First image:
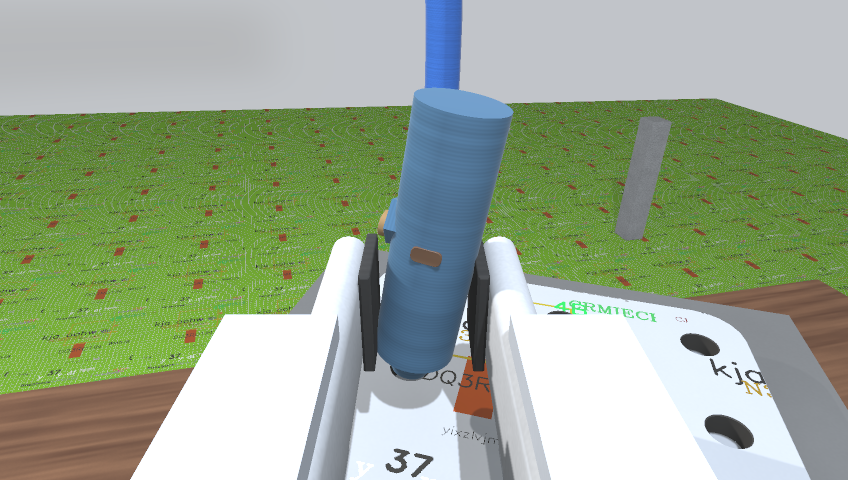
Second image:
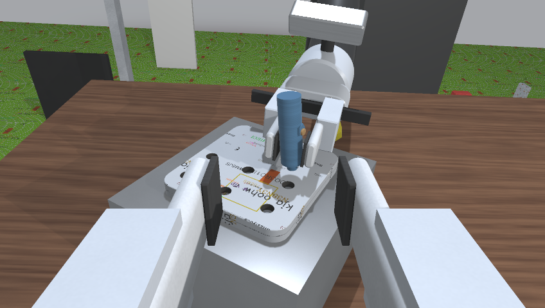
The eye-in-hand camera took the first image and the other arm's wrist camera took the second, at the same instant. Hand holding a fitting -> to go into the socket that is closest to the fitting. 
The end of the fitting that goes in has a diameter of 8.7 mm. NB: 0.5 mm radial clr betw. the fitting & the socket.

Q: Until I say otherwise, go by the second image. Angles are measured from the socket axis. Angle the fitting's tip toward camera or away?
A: away

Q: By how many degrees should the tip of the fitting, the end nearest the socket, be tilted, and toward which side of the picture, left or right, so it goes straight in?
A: 7° to the left

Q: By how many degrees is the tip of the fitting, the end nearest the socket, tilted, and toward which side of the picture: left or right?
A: 7° to the right

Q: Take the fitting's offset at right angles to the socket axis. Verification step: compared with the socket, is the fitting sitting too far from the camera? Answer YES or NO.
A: YES

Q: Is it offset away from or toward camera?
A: Away

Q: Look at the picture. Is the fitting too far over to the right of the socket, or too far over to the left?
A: right
